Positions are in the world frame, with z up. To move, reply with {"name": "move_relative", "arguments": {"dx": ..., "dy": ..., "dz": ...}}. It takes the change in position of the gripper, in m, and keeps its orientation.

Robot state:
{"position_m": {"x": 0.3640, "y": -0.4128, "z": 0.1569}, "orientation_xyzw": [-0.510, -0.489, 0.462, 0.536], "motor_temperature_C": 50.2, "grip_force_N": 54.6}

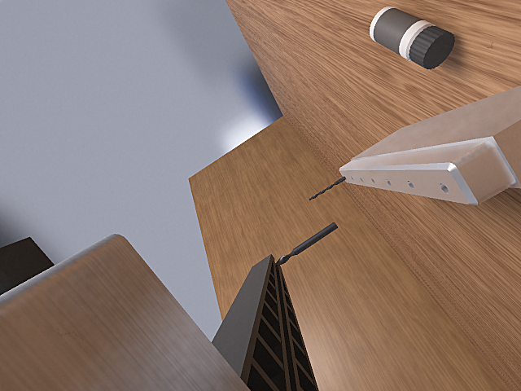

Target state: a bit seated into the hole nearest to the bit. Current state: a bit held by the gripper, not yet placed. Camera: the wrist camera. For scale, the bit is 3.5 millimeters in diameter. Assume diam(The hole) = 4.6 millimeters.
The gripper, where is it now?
{"x": 0.3640, "y": -0.4128, "z": 0.1569}
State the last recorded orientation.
[-0.510, -0.489, 0.462, 0.536]
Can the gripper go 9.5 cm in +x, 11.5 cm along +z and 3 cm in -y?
{"name": "move_relative", "arguments": {"dx": 0.0950, "dy": -0.0300, "dz": 0.1150}}
